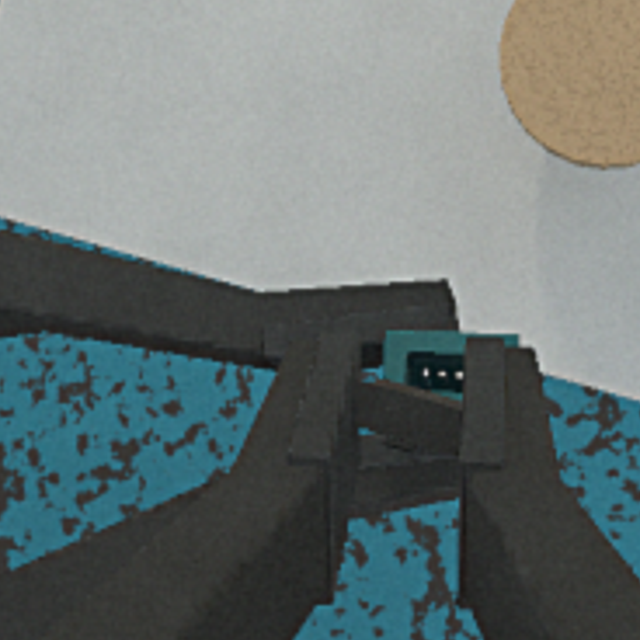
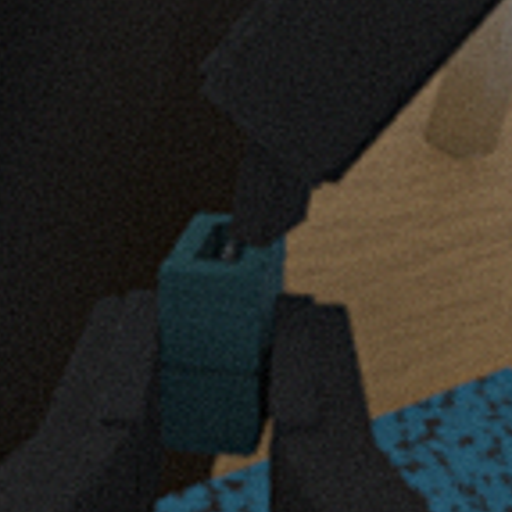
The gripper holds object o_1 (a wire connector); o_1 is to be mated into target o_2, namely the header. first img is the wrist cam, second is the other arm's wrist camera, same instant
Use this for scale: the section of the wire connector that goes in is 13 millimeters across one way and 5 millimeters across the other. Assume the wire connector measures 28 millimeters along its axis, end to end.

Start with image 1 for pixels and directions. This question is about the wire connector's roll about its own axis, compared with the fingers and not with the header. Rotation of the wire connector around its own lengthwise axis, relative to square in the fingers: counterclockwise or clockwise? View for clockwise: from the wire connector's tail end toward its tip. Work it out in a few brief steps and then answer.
Across its tip, its midline runs from (375, 394) to (463, 420)
Square in the fingers, that would run from (374, 406) to (465, 408)
So it's rolled about 14° clockwise
So: clockwise
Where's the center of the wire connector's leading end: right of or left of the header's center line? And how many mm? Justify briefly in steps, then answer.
Tip at (419, 407), header at (451, 372)
Gap along the axis ≈ 3.6 mm
Pushed straight in, it lands at (420, 411)
Its miss has a component of 30.6 px left
Scale that way ≈ 6.88 px/mm
Offset = 30.6 / 6.88 = 4.4 mm
So: left, 4.4 mm
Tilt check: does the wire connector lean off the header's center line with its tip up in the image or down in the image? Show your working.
Tip at (419, 407)
20 mm back along its center line: (409, 414)
If it were straight, that would be at (412, 383)
The difference has a component of 30.8 px down in the image
At about 7.91 px/mm, that's 30.8 / 7.91 = 3.9 mm
Its tail end leans asin(3.9 / 20) = 11° that way, so its tip points up in the image
So: up
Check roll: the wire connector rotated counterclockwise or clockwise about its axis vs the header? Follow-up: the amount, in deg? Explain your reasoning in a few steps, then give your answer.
Across its tip, its midline runs from (375, 394) to (463, 420)
Matched to the header, that would run from (374, 406) to (465, 408)
So it's rolled about 14° clockwise
So: clockwise, 14°
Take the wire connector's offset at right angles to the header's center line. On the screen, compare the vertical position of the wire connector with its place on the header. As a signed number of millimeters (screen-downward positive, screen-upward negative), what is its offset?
+5.6 mm
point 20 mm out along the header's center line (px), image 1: (448, 344)
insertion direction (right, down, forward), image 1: [0.02, 0.37, 0.93]
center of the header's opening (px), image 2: (226, 241)
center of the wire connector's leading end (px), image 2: (267, 229)
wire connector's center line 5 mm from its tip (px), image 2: (276, 191)
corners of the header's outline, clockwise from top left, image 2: (214, 221), (258, 225), (238, 263), (191, 259)
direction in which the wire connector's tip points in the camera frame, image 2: [-0.20, 0.95, 0.25]
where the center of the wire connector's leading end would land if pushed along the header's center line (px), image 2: (266, 257)
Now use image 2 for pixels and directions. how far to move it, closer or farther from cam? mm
farther, 5.2 mm
